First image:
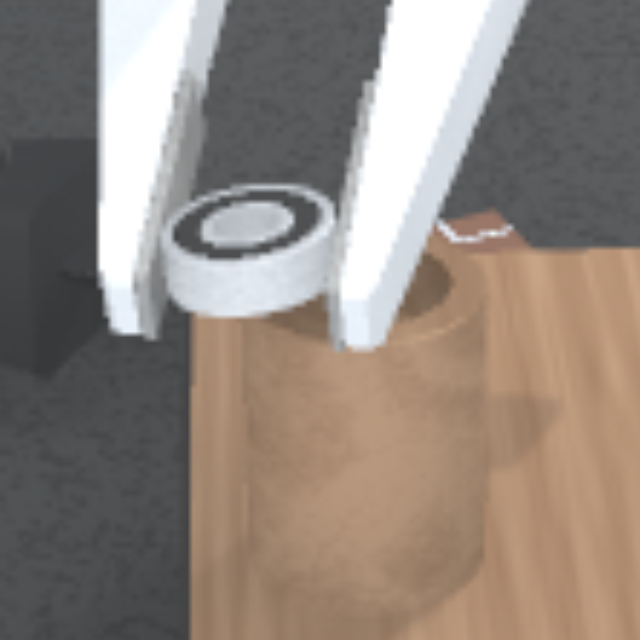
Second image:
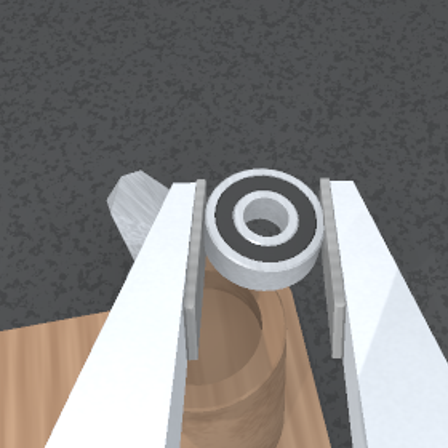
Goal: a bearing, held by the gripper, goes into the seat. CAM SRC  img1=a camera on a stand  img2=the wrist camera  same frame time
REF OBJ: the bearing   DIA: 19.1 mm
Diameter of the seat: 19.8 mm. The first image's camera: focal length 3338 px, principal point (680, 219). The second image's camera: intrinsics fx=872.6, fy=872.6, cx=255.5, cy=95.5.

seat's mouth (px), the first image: (363, 282)
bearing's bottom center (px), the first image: (255, 273)
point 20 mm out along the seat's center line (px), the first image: (361, 123)
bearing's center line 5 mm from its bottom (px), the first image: (248, 232)
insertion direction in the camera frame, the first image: [-0.03, 0.88, 0.47]
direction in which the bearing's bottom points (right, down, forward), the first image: [0.10, 0.88, 0.46]
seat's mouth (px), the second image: (200, 325)
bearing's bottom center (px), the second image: (261, 237)
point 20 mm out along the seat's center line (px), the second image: (191, 260)
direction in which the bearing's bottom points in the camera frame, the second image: [-0.11, 0.65, 0.75]
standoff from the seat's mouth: 7 mm
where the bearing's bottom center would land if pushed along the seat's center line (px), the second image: (261, 260)
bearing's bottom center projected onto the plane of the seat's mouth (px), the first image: (257, 329)

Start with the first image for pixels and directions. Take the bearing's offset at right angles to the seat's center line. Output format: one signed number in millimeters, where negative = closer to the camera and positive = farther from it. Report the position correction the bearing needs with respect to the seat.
10

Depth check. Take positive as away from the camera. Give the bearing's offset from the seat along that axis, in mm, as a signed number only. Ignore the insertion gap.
-10

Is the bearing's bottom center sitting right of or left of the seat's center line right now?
left

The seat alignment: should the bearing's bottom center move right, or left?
right

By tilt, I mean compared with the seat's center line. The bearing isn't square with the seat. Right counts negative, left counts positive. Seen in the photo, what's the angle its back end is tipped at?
7.2°

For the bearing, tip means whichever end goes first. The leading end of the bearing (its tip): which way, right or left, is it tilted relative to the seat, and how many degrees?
Right, 7.2°

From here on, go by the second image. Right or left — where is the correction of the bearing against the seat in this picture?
Left

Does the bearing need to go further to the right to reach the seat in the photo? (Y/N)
N

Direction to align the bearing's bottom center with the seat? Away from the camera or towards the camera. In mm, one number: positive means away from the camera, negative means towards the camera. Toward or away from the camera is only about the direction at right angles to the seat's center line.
-11
